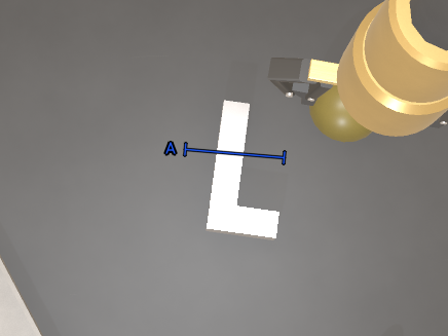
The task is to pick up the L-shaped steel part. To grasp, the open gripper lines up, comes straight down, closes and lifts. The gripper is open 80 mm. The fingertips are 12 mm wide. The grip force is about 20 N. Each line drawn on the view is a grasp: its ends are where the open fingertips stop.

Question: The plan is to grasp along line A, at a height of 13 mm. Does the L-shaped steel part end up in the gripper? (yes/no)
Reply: yes
